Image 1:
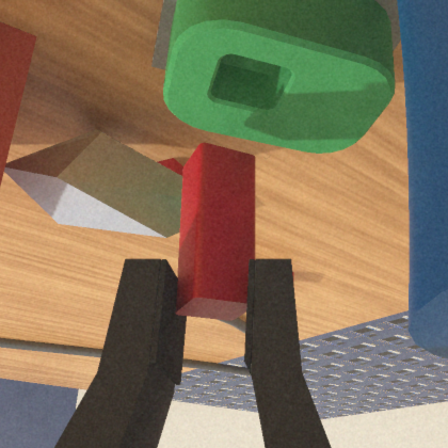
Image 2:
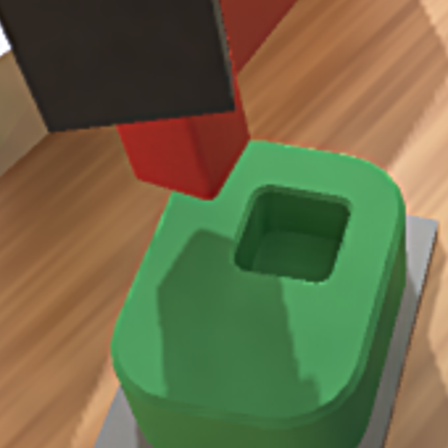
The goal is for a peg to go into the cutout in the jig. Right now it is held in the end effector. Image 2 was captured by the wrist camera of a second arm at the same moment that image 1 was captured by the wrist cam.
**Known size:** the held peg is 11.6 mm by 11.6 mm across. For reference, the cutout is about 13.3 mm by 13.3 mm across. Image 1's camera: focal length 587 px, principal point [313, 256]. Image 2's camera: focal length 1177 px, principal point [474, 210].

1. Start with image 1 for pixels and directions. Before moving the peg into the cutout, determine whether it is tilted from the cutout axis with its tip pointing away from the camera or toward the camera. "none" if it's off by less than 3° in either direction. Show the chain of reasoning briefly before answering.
Tip at [219, 162]
30 mm back along its center line: [214, 306]
If it were straight, that would be at [208, 304]
The difference has a component of 1.3 px away from the camera
At about 1.75 px/mm, that's 1.3 / 1.75 = 0.7 mm
Its tail end leans asin(0.7 / 30) = 1° that way, so its tip points toward the camera
Answer: none

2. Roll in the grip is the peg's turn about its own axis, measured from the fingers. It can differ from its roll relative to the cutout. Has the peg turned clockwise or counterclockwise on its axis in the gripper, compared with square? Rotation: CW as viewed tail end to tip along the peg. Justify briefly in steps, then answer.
Across its tip, its midline runs from [191, 155] to [245, 169]
Square in the fingers, that would run from [189, 163] to [247, 161]
So it's rolled about 30° clockwise
Answer: clockwise

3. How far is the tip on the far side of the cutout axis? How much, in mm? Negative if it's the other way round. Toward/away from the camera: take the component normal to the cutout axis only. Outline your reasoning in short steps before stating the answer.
Image 1: tip at [219, 162], cutout at [250, 86]
Image 2: tip at [193, 155], cutout at [292, 232]
Let g be the gap along the axis, d the offset away from image 1's camera, and s the offset to the right in image 1
s ≈ -5.1 mm
In image 1 it looks 15.3 mm out along the axis: 0.77 g + 0.63 d + 0.02 s = 15.3
In image 2 it looks -11.0 mm across the axis (right is positive): -0.98 d - 0.19 s = -11.0
Solving: g = 10.0 mm, d = 12.2 mm
Answer: 12.2

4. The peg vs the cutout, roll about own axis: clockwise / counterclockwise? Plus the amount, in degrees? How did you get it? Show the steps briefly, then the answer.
Across its tip, its midline runs from [191, 155] to [245, 169]
Matched to the cutout, that would run from [189, 158] to [247, 167]
So it's rolled about 9° clockwise
Answer: clockwise, 9°

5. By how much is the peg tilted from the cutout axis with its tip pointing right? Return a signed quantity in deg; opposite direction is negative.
-2

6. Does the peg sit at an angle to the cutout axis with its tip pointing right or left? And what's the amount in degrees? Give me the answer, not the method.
left, 2°

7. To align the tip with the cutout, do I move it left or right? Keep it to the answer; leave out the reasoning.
right

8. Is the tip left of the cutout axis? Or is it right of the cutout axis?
left

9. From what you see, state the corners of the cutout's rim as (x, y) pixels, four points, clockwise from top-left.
[223, 54], [294, 72], [273, 114], [208, 99]

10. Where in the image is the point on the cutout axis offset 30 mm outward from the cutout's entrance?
[242, 228]

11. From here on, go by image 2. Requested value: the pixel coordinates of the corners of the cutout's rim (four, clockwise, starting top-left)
[258, 186], [353, 202], [328, 282], [229, 264]

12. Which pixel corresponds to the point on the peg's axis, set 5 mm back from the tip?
[185, 131]

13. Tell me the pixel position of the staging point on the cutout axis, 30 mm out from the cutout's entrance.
[268, 78]

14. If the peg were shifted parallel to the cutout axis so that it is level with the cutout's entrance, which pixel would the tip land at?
[204, 201]

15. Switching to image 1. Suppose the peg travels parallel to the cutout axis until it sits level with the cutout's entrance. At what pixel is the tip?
[222, 122]
